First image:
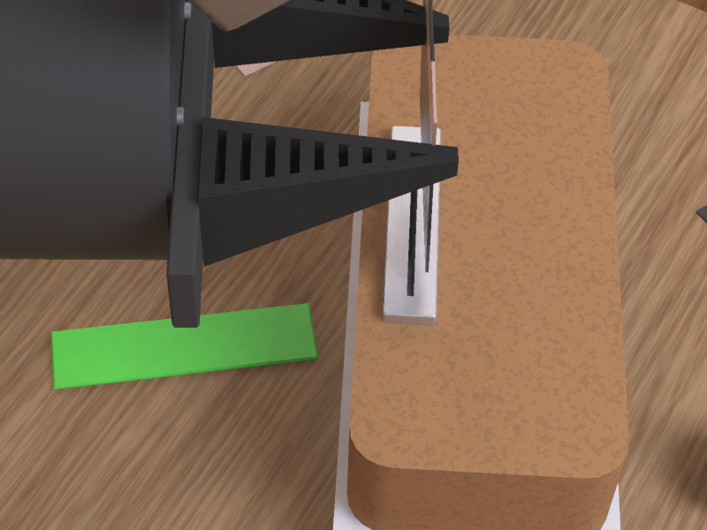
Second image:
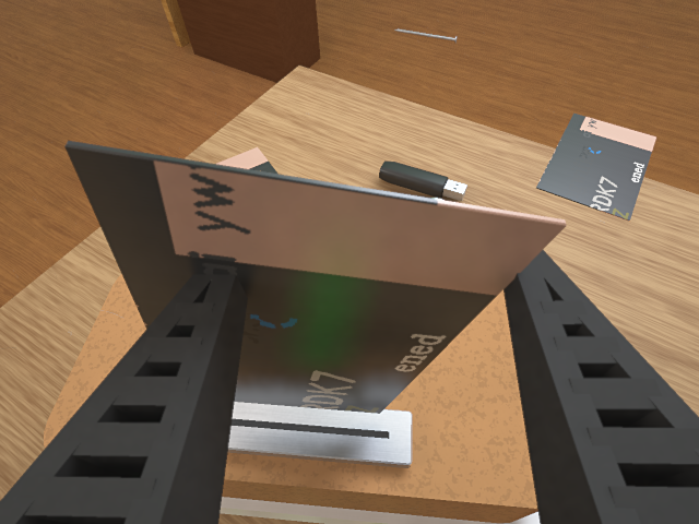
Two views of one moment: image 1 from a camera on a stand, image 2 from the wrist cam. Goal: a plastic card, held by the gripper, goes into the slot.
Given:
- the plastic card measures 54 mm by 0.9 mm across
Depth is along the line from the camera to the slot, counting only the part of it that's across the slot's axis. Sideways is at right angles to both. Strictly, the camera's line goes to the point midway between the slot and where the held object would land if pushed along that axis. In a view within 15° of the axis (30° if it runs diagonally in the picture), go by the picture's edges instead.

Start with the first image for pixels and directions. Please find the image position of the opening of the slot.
(413,216)
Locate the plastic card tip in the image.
(424,183)
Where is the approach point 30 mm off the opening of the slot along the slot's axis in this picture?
(418,148)
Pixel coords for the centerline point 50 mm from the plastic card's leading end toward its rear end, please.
(427,95)
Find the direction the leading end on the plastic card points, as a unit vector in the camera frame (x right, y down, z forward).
[0.02, 0.39, 0.92]
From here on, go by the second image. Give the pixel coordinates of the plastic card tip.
(282,404)
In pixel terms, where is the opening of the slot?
(293,427)
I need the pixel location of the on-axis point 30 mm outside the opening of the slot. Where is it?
(277,390)
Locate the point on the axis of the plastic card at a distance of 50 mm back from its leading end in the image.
(301,326)
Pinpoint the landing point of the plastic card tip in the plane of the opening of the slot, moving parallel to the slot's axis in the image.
(288,418)
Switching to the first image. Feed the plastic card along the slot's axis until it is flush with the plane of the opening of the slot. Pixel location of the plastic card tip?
(421,211)
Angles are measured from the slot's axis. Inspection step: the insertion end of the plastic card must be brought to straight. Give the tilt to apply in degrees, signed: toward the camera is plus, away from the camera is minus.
13°
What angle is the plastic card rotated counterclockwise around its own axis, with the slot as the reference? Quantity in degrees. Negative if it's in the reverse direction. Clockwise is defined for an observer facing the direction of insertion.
4
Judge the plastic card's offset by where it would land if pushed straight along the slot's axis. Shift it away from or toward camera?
Toward
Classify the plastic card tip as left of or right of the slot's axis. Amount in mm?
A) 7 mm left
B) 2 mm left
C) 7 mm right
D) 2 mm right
D
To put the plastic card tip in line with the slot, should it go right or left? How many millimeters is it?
left, 2 mm
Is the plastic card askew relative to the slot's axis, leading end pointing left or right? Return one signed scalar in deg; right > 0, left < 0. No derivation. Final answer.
1
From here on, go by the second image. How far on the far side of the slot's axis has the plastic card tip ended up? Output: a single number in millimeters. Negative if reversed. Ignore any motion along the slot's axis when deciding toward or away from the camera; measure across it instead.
3
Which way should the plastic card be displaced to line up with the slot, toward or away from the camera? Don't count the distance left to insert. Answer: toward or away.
toward
